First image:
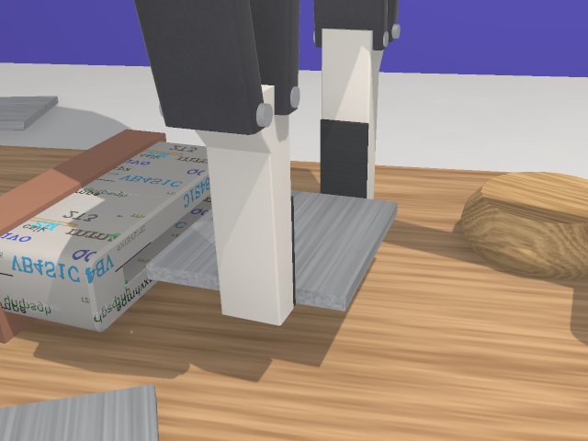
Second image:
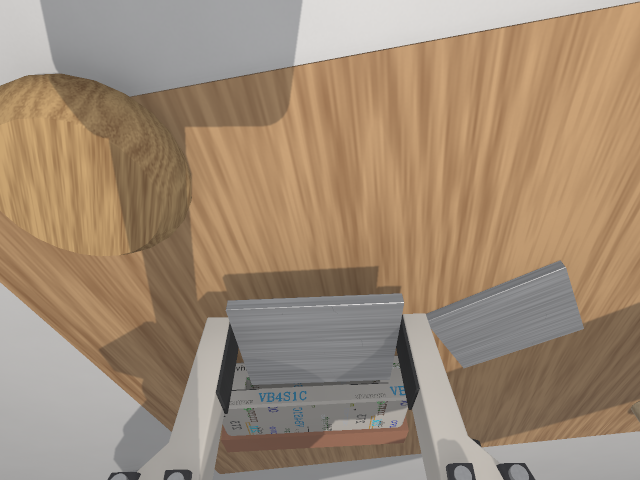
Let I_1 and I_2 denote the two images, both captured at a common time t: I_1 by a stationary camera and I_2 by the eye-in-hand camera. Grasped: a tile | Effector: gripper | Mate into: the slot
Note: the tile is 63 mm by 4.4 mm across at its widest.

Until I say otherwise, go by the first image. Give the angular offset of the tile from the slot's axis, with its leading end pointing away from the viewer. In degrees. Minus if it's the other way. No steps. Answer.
-1

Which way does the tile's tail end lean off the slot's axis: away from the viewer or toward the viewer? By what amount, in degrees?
Away, 1 degree

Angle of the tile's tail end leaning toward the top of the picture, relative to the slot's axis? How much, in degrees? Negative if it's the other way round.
+1

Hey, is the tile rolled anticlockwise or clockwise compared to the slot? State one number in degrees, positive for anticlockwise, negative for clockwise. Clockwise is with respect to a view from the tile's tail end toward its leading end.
-1

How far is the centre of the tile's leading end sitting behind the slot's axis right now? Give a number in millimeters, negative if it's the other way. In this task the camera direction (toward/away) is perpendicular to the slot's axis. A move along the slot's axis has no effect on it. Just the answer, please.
-5.1

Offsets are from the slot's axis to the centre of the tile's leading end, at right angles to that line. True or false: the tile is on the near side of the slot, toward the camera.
True

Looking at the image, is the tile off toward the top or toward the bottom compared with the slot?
It's off toward the top of the image.

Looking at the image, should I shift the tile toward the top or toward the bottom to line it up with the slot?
Shift it toward the bottom of the image.
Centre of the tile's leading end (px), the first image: x=198, y=225
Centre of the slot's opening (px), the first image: x=181, y=228
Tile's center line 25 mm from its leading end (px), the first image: x=273, y=235
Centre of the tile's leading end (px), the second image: x=320, y=378
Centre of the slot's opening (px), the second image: x=312, y=379
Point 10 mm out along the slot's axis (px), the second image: x=312, y=369
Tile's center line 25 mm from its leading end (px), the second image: x=318, y=348
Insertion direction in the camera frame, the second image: [0.01, 0.74, 0.67]
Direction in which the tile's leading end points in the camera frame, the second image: [0.04, 0.74, 0.67]
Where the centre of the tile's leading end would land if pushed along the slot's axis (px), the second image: x=320, y=386
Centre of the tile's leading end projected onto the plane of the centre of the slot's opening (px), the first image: x=174, y=222
